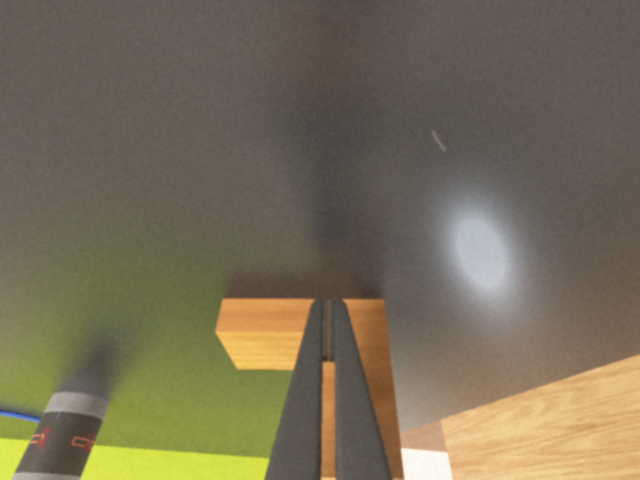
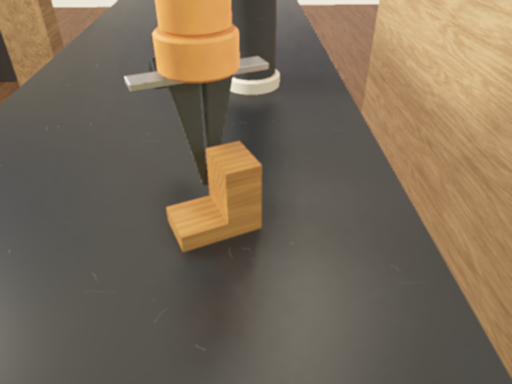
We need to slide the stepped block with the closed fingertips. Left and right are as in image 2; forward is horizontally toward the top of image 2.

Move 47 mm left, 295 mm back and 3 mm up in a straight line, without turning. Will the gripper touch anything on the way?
Yes.
